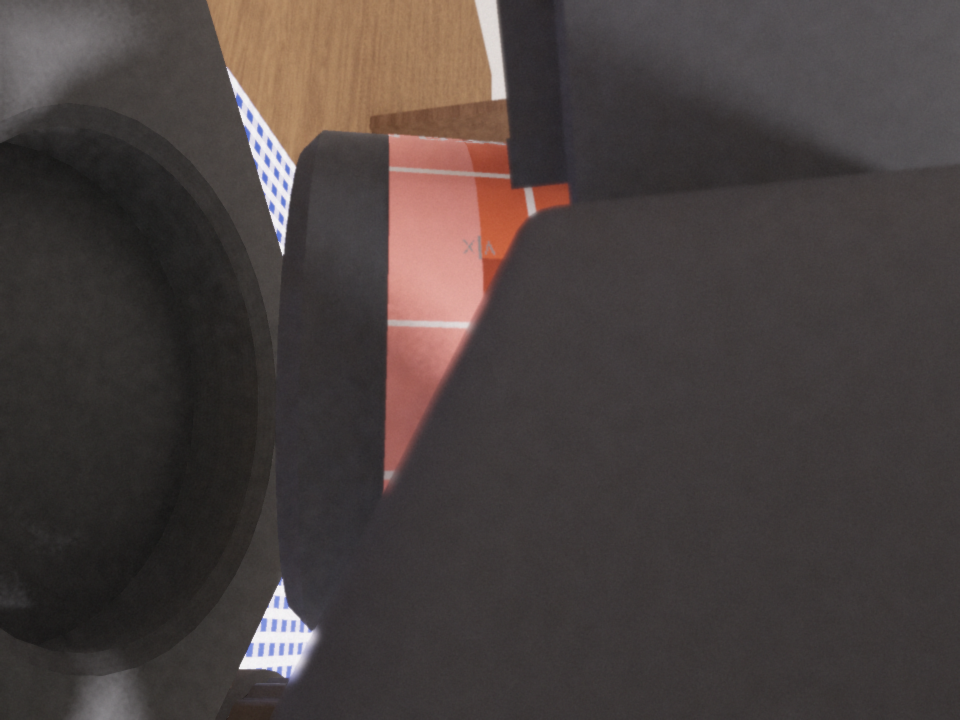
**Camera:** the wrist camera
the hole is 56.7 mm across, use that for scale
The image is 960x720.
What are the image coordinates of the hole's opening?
(152, 384)
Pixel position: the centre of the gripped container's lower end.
(306, 377)
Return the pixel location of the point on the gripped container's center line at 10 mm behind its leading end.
(392, 379)
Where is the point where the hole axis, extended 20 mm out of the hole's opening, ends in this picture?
(317, 373)
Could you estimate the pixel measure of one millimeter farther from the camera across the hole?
5.6
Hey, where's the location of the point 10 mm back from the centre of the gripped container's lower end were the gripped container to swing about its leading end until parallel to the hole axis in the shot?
(388, 372)
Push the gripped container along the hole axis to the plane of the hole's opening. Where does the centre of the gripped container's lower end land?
(178, 386)
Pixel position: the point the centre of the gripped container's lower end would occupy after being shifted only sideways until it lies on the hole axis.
(287, 375)
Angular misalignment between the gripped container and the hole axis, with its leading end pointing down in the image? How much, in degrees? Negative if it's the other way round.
-5
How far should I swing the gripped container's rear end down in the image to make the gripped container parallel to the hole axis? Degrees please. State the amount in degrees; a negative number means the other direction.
-5
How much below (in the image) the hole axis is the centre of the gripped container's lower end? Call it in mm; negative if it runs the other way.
0
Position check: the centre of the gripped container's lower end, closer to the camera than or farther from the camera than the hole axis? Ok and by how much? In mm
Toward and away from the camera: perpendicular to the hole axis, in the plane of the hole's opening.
5 mm farther
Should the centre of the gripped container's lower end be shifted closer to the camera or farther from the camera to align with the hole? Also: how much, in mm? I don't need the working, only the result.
5 mm closer
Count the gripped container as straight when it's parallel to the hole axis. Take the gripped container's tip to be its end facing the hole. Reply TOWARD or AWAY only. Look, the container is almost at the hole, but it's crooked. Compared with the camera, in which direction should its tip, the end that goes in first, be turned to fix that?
AWAY
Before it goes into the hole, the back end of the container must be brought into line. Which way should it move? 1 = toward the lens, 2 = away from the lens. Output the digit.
1
